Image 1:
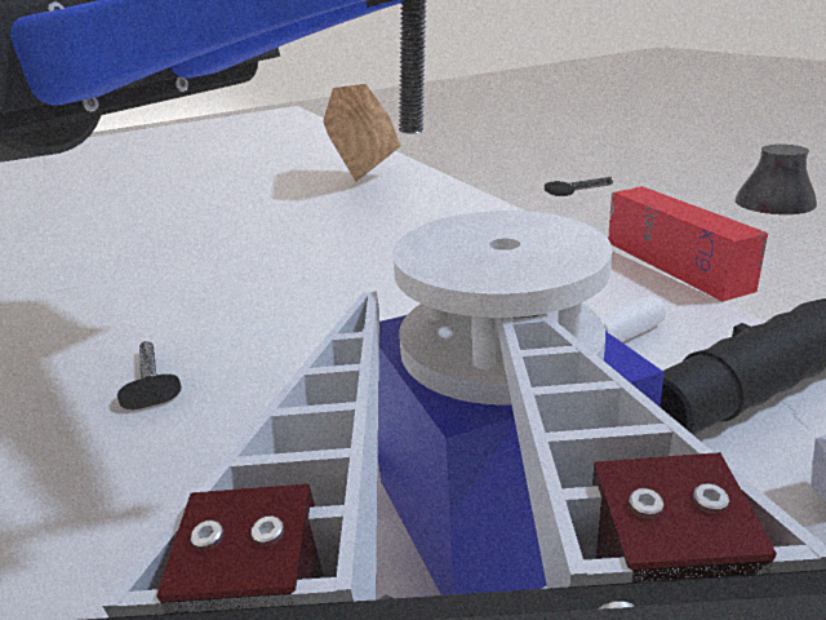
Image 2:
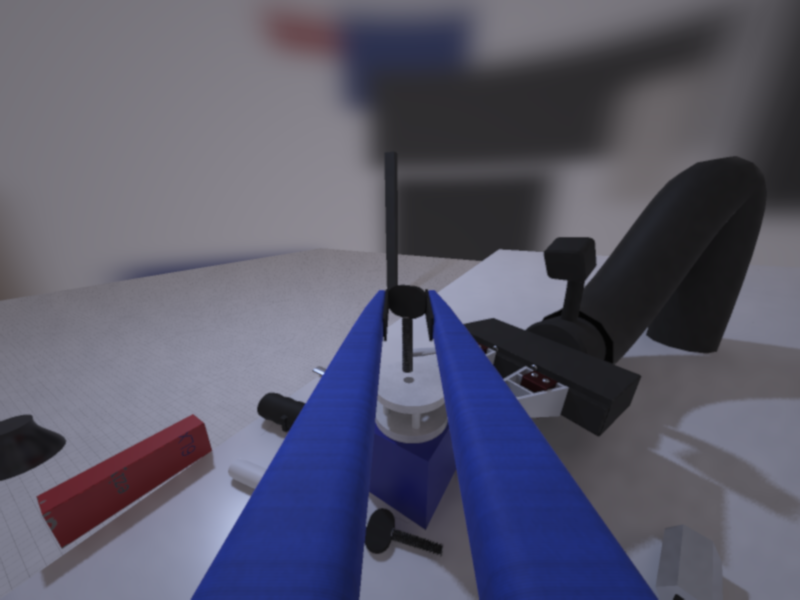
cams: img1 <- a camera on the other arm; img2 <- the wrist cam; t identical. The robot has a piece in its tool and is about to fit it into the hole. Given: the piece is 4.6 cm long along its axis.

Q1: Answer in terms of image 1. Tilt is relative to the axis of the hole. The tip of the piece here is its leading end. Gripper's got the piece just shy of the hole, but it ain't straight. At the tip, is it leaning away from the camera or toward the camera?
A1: Away
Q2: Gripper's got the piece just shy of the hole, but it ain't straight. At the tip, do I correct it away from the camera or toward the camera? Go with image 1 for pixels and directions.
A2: Toward
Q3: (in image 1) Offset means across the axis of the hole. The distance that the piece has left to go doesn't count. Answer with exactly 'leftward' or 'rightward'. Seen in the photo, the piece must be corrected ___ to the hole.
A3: rightward
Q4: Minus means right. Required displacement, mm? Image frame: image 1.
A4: -21 mm
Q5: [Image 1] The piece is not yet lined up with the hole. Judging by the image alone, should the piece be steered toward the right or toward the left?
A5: Toward the right
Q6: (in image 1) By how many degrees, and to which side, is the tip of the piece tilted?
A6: 5° to the left
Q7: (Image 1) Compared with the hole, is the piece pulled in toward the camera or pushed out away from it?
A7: Pushed out
